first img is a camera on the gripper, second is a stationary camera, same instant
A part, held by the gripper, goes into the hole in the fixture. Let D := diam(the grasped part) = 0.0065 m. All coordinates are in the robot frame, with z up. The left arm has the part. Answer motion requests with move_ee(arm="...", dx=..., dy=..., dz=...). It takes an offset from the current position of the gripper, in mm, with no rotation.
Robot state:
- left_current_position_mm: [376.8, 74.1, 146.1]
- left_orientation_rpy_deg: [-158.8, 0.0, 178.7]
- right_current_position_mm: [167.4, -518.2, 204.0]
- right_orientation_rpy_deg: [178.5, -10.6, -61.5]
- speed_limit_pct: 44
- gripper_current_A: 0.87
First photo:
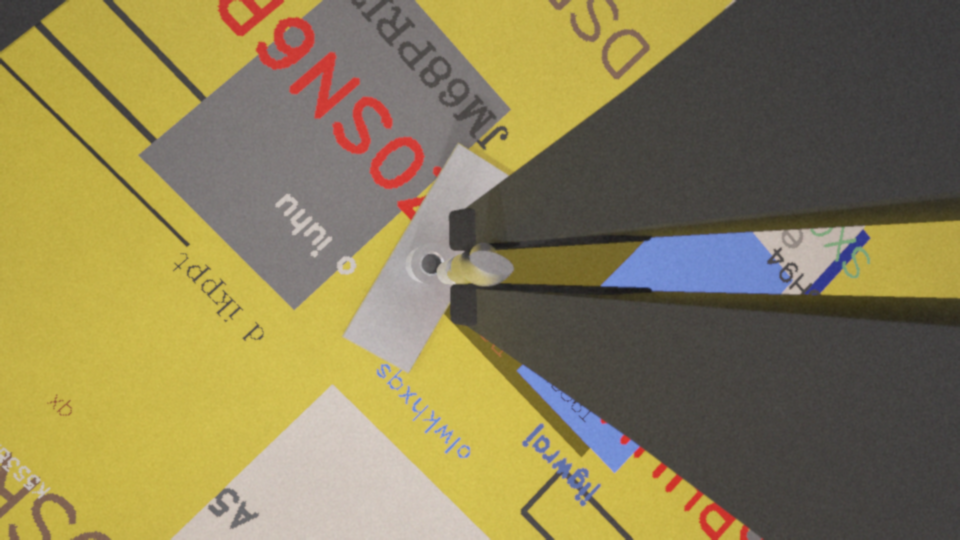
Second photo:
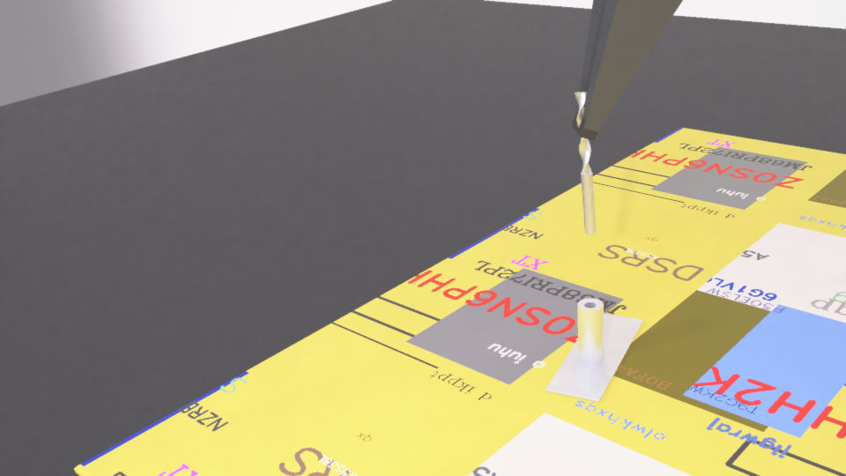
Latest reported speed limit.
44%
